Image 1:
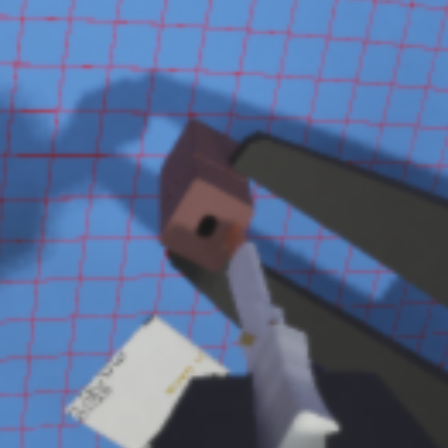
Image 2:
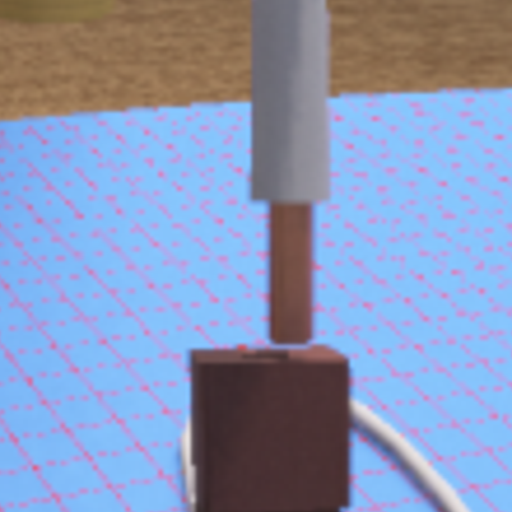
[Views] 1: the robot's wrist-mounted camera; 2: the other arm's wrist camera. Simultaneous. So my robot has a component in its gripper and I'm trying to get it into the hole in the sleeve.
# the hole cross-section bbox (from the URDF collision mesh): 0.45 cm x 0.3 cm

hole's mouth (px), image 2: (267, 354)
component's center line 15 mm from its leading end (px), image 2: (290, 172)
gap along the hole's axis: 1.5 mm

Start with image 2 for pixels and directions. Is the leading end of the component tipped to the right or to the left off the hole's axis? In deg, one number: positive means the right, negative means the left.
-1

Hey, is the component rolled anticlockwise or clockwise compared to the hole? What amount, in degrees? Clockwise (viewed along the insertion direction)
Can't tell exactly from this view: somewhere between 19° clockwise and 16° anticlockwise. A closer look or another angle would help.

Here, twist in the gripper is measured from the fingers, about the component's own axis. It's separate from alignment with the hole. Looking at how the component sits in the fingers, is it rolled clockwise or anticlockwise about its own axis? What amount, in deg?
Hard to tell from this view: somewhere between 50° clockwise and 15° clockwise. I'd look again from closer, or from another side.

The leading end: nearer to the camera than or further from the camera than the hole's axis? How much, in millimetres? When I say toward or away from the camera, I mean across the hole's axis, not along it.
4.0 mm nearer

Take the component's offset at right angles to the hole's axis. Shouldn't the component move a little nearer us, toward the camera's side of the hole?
No
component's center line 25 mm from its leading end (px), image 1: (250, 294)
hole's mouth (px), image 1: (206, 226)
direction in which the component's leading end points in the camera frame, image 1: [-0.12, -0.52, 0.85]
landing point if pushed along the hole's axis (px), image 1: (233, 230)
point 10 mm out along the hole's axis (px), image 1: (208, 247)
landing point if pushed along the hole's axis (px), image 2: (291, 359)
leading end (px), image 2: (290, 341)
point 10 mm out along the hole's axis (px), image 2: (265, 244)
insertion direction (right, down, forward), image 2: [0.02, 0.97, 0.25]
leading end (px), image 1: (233, 234)

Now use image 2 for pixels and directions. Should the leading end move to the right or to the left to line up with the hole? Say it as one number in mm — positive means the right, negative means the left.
-2.1

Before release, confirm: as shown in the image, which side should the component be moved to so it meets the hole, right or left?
Left
